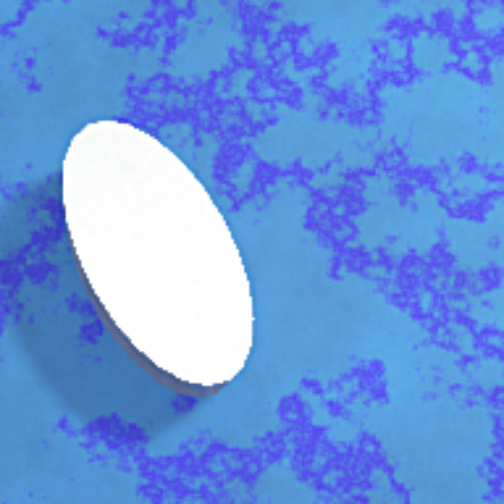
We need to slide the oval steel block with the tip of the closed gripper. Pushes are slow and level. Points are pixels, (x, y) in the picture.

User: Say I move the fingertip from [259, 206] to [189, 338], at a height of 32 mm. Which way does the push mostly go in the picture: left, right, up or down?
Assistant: down

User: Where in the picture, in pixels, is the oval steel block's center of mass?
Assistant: [155, 264]

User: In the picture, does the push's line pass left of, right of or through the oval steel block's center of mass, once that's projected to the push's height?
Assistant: Right of it

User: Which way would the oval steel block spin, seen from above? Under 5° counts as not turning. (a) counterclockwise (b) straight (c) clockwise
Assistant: c
